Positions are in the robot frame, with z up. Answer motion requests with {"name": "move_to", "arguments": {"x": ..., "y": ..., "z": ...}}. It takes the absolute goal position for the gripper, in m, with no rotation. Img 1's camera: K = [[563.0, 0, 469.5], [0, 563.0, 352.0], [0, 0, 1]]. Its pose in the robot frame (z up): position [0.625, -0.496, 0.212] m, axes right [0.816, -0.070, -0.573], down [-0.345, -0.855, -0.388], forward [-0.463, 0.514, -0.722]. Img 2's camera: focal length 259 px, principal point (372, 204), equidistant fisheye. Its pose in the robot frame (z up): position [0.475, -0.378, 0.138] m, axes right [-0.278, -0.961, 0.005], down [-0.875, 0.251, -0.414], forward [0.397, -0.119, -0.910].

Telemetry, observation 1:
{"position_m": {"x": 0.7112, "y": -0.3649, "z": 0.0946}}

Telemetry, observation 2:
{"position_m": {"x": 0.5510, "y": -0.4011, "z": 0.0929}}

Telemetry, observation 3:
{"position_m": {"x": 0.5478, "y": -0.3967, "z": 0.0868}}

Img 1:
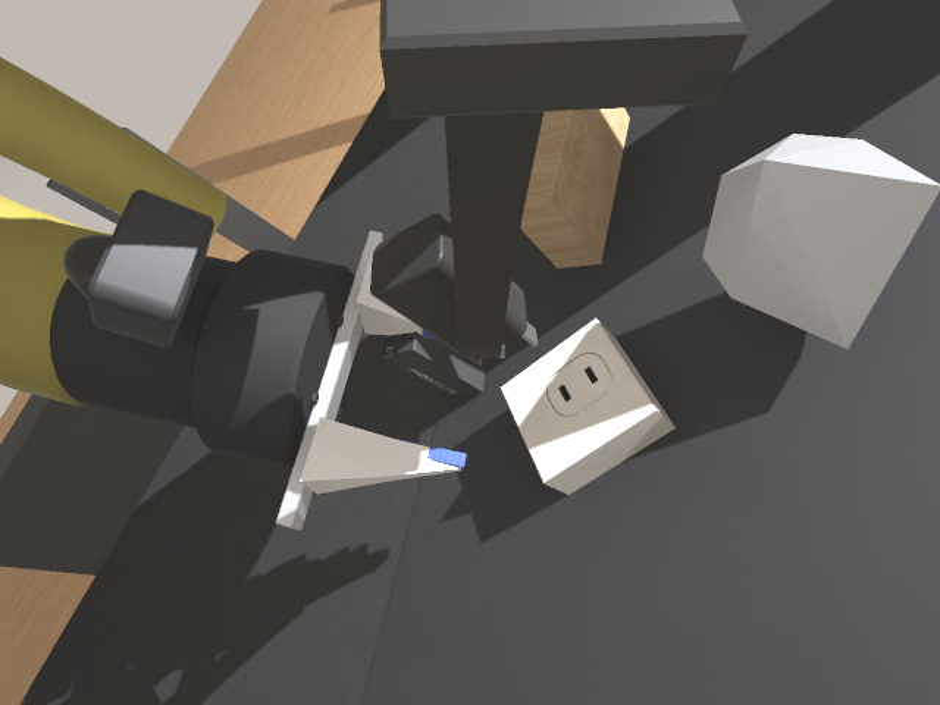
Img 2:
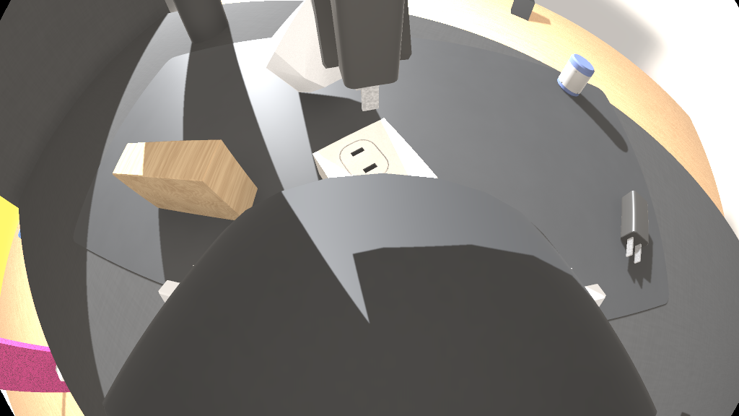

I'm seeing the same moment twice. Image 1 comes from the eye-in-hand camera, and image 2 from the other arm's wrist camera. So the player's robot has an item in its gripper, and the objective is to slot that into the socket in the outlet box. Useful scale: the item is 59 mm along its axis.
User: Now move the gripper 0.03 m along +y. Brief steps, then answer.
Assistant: Now at {"x": 0.5478, "y": -0.3967, "z": 0.0868}
Move by {"x": 0.0000, "y": 0.0300, "z": 0.0000}
x: 0.5478 + 0.0000 = 0.5478
y: -0.3967 + 0.0300 = -0.3667
z: 0.0868 + 0.0000 = 0.0868
Answer: {"name": "move_to", "arguments": {"x": 0.5478, "y": -0.3667, "z": 0.0868}}

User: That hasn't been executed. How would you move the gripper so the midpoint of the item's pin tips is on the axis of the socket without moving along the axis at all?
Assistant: {"name": "move_to", "arguments": {"x": 0.5488, "y": -0.3948, "z": 0.0868}}

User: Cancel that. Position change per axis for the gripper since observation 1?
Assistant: {"x": -0.1634, "y": -0.0318, "z": -0.0078}
